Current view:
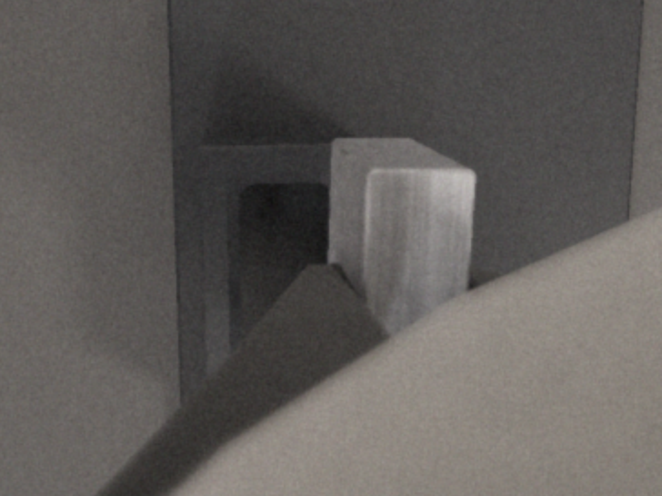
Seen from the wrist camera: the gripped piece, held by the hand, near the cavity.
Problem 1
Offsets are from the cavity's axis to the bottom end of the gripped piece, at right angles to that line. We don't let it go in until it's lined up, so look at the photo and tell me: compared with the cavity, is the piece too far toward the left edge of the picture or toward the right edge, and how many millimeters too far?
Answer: Toward the right edge, 11.3 mm
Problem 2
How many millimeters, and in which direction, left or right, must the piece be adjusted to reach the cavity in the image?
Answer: 11.3 mm, left
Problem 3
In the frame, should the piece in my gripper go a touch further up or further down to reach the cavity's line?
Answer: down
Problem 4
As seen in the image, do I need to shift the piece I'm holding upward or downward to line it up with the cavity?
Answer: downward
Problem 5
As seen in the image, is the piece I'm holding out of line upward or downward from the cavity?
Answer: upward
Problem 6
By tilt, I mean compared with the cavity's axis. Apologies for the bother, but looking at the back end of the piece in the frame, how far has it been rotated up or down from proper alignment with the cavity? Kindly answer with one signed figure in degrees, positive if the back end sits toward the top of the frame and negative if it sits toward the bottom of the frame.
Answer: -2.3°
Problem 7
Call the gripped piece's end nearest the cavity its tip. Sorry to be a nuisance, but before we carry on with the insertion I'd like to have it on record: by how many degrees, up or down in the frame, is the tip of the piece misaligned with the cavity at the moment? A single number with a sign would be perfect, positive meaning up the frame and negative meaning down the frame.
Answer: +2.3°
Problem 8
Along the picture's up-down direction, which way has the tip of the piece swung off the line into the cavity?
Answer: Upward
